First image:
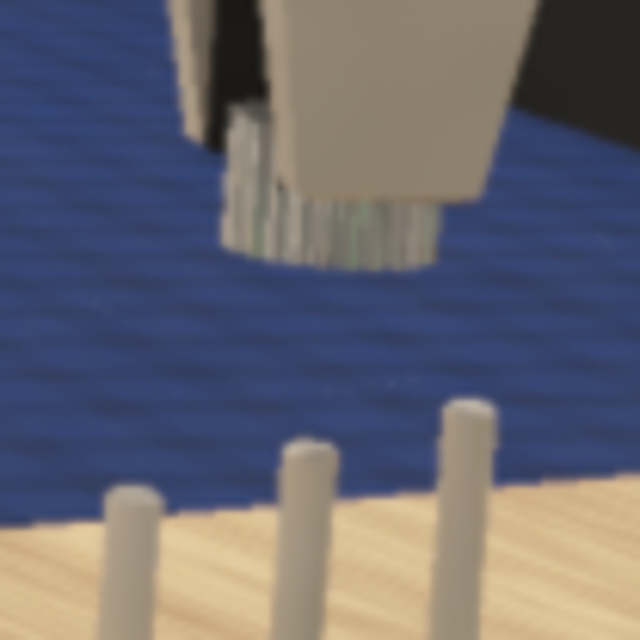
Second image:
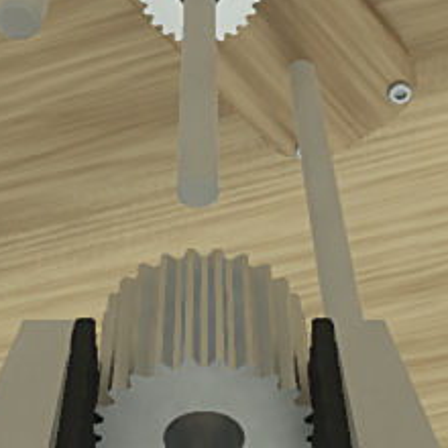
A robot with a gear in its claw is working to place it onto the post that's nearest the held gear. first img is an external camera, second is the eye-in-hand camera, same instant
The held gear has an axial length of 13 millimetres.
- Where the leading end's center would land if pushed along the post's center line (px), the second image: (204, 199)
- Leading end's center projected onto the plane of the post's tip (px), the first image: (314, 443)
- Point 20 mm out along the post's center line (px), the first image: (326, 237)
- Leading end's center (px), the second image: (204, 324)
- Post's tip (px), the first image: (310, 445)
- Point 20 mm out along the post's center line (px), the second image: (196, 330)
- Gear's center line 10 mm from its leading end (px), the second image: (204, 411)
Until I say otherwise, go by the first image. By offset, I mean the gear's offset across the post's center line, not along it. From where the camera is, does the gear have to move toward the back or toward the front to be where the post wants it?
front
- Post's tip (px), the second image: (197, 195)
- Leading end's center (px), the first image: (328, 250)
